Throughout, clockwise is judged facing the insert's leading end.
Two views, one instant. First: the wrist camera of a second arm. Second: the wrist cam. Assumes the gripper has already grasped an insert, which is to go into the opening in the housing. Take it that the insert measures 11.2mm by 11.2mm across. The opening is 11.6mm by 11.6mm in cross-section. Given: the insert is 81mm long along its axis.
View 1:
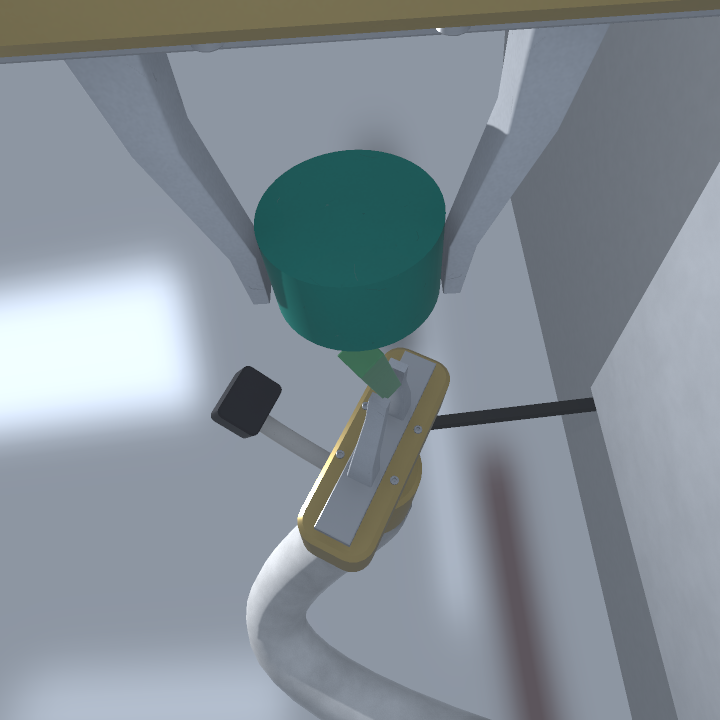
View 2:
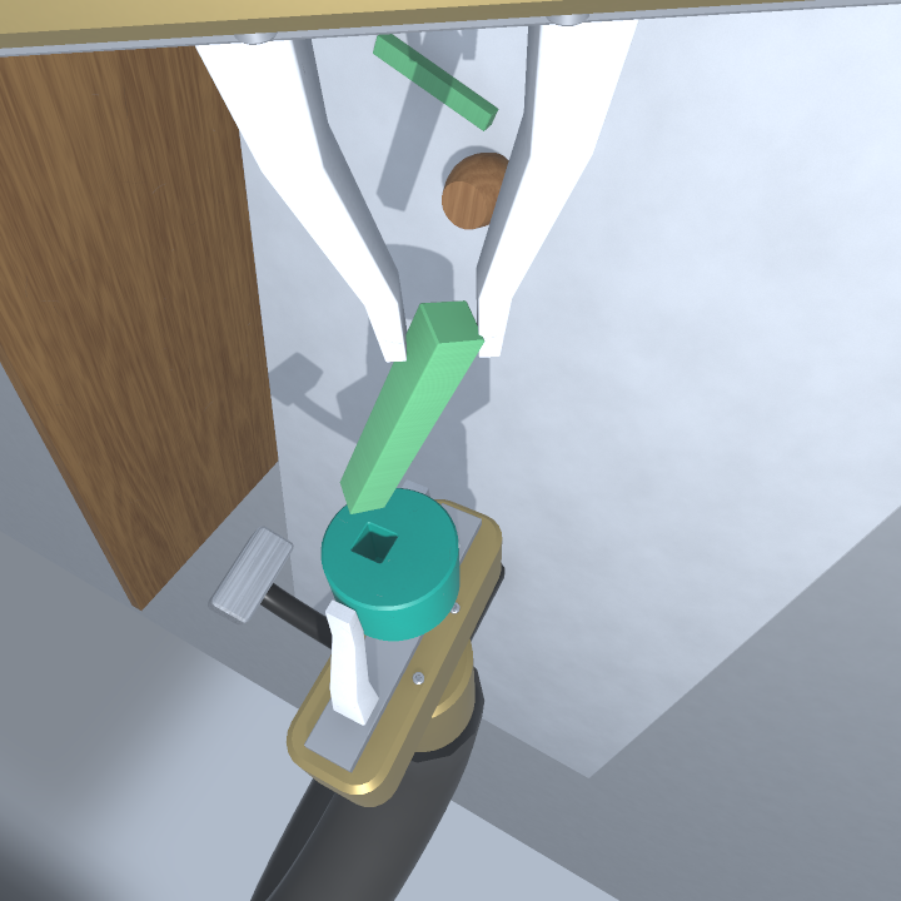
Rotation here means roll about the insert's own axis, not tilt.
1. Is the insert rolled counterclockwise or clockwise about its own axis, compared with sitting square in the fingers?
Clockwise
